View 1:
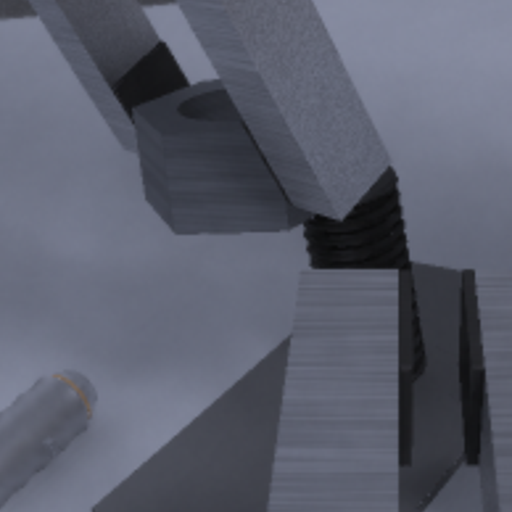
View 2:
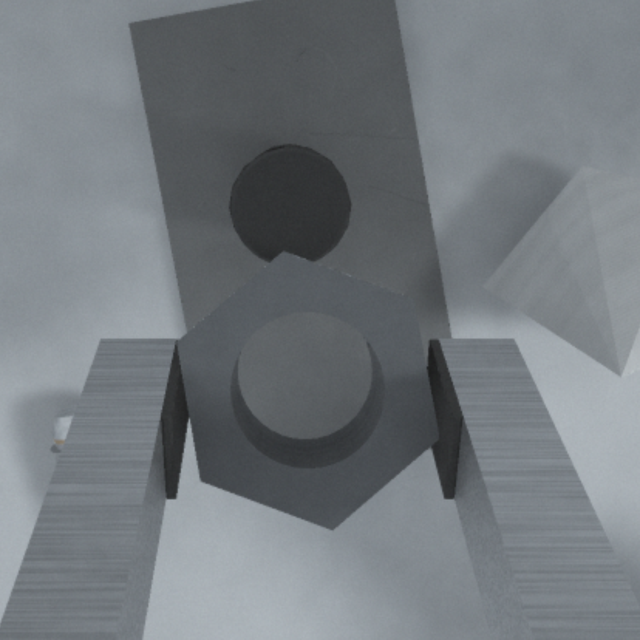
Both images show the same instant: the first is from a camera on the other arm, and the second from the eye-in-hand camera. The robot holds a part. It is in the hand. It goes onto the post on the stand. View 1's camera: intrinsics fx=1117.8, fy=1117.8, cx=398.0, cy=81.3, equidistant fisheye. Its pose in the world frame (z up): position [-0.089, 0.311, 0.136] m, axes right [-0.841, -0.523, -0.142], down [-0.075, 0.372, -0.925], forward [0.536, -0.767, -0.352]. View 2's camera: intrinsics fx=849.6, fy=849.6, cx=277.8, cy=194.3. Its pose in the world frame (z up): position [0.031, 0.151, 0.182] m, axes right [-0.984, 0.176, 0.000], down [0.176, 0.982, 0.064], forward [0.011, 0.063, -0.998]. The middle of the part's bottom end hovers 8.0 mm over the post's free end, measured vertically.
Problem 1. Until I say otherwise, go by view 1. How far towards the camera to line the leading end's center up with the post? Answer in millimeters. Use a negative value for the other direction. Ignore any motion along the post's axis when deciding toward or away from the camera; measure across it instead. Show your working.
Leading end at (248, 197), post at (345, 179)
Gap along the axis ≈ 8.0 mm
Pushed straight on, it lands at (257, 237)
Its miss has a component of 40.5 px closer to the camera
Scale that way ≈ 2.42 px/mm
Offset = 40.5 / 2.42 = 16.7 mm
Final answer: -16.7
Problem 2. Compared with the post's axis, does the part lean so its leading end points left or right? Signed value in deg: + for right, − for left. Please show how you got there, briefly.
Leading end at (248, 197)
10 mm back along its center line: (242, 142)
If it were straight, that would be at (237, 144)
The difference has a component of 5.3 px right
At about 5.91 px/mm, that's 5.3 / 5.91 = 0.9 mm
Its back end leans asin(0.9 / 10) = 5° that way, so its leading end points left
Final answer: -5
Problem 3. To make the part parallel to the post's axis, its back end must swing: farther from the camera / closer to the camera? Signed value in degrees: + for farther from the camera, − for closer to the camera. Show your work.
Leading end at (248, 197)
10 mm back along its center line: (242, 142)
If it were straight, that would be at (237, 144)
The difference has a component of 1.9 px farther from the camera
At about 2.26 px/mm, that's 1.9 / 2.26 = 0.8 mm
Its back end leans asin(0.8 / 10) = 5° that way, so its leading end points closer to the camera
Final answer: -5
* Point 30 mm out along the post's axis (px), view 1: (318, 29)
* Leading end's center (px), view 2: (304, 370)
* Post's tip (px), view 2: (290, 207)
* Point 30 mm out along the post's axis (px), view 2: (294, 226)
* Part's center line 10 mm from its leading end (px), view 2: (306, 381)
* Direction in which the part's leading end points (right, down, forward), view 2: [0.01, 0.06, 1.00]
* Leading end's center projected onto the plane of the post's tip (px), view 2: (303, 357)
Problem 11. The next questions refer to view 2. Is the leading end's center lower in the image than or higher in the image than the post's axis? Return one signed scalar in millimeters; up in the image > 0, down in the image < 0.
-24.3
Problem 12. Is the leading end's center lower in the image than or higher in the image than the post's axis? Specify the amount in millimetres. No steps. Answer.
24.3 mm lower
